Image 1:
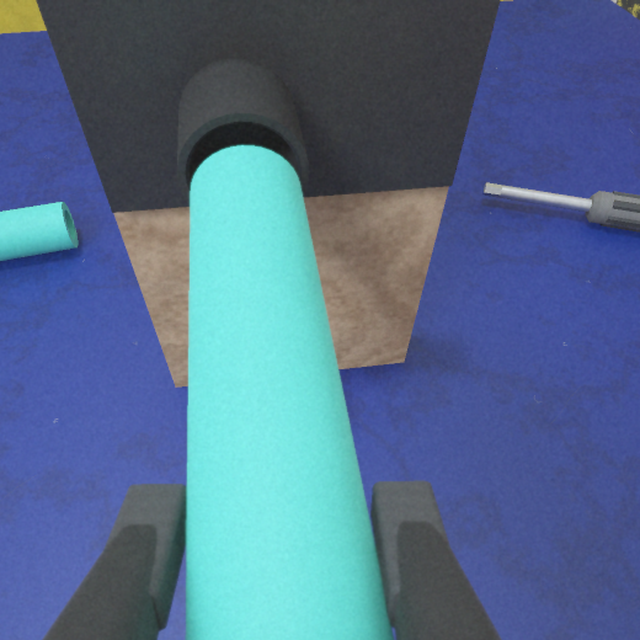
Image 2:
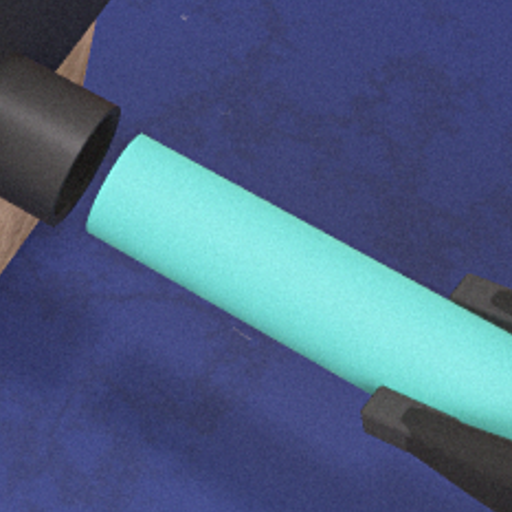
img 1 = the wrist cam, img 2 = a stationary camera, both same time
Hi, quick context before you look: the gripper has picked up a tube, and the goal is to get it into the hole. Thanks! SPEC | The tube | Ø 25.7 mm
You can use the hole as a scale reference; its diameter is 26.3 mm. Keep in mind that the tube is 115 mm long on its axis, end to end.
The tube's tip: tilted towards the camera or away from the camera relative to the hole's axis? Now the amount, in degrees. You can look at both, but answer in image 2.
0 degrees
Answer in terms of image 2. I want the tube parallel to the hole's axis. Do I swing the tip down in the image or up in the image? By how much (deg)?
0 degrees
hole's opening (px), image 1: [244, 177]
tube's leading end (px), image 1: [246, 196]
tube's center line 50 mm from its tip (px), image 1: [263, 368]
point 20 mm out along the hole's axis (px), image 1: [250, 230]
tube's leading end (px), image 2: [115, 183]
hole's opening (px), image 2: [85, 166]
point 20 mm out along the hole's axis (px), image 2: [162, 209]
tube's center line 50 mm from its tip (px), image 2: [314, 294]
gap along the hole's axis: 7.8 mm
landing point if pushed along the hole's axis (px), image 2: [85, 166]
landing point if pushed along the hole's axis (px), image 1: [244, 177]
